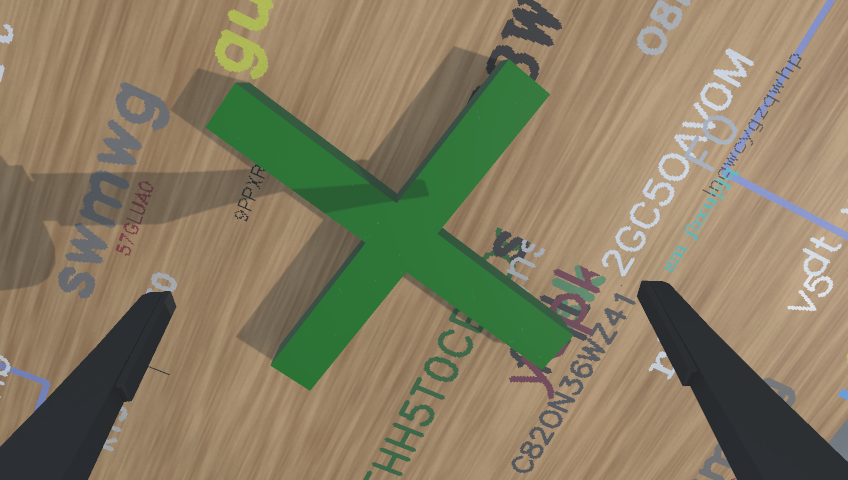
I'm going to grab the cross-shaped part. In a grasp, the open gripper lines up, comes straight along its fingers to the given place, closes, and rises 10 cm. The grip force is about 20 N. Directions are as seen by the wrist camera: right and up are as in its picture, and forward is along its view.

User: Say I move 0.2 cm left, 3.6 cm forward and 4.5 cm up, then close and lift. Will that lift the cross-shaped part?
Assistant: No.

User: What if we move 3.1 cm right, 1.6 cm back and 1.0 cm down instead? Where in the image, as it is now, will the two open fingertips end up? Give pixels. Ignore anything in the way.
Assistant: (303, 358) and (832, 345)

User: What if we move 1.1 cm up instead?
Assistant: (174, 248) and (638, 239)

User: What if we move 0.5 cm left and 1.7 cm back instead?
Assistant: (106, 307) and (646, 295)

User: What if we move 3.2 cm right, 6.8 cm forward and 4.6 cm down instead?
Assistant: (357, 412) and (653, 404)
